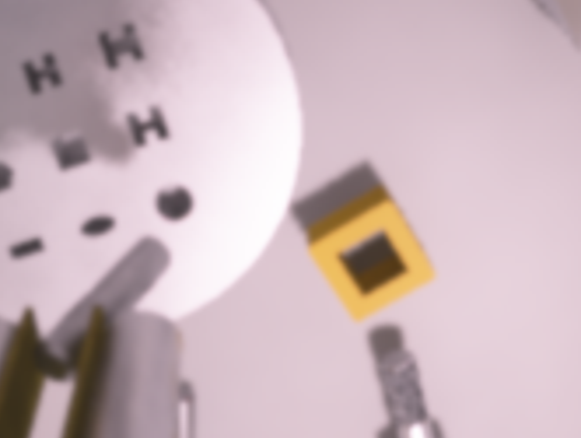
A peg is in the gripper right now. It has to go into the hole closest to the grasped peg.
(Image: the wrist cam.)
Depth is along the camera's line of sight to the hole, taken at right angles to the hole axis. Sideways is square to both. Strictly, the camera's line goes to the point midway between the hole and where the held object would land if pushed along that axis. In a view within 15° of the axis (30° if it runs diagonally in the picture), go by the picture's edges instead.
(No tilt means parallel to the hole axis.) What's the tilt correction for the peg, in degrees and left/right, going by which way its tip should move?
15° left
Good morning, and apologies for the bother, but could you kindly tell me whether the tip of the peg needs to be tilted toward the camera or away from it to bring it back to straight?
Away
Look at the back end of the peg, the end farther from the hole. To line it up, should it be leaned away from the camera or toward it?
Toward it
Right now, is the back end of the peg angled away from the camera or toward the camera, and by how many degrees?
Away from the camera, 18 degrees
